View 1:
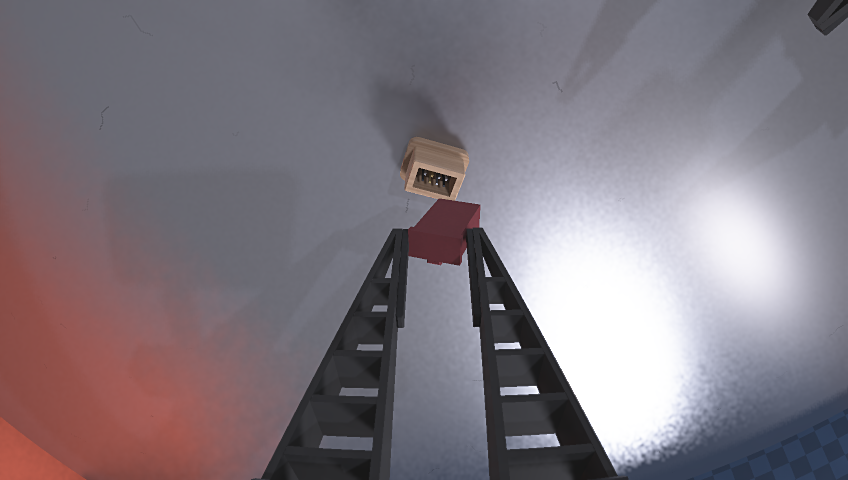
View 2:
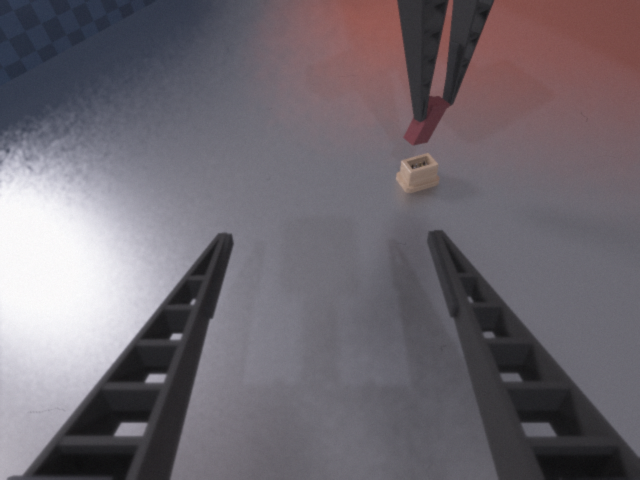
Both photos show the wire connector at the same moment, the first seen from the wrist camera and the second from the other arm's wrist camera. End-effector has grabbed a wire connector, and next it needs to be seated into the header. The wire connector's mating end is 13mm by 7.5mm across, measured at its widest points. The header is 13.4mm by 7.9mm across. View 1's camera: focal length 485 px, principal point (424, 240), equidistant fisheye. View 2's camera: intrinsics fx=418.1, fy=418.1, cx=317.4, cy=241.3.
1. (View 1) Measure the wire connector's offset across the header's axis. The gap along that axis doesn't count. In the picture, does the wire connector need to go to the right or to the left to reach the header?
It needs to go to the left.

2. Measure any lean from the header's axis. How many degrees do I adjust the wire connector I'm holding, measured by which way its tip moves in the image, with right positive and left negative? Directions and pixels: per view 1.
-19°

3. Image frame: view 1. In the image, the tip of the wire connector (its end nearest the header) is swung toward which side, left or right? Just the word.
right

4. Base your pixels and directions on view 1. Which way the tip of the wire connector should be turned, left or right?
It should be turned to the left.

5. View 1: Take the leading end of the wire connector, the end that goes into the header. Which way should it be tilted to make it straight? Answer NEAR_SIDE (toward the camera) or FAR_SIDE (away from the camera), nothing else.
NEAR_SIDE

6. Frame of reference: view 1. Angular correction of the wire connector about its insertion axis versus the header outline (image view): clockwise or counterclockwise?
clockwise

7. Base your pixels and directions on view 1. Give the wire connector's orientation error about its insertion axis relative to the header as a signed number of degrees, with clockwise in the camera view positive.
-18°

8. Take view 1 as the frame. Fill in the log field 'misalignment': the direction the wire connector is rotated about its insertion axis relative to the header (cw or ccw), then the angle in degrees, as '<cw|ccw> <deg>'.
ccw 18
